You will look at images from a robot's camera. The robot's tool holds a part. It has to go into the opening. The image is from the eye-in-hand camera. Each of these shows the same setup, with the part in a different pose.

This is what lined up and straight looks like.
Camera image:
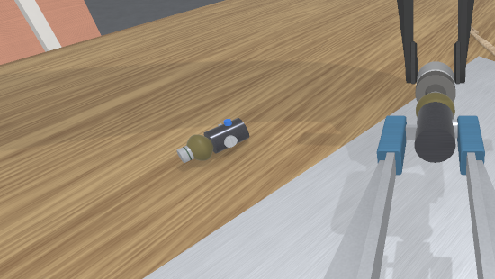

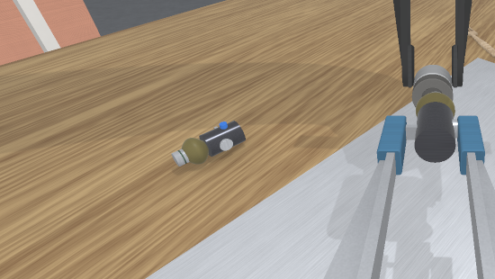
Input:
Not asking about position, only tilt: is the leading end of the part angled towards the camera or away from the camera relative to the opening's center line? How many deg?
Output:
0°

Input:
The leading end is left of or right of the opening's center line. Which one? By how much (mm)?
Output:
right, 2 mm

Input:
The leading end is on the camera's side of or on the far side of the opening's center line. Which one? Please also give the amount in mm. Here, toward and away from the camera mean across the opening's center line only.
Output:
camera's side, 1 mm
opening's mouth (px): (432, 97)
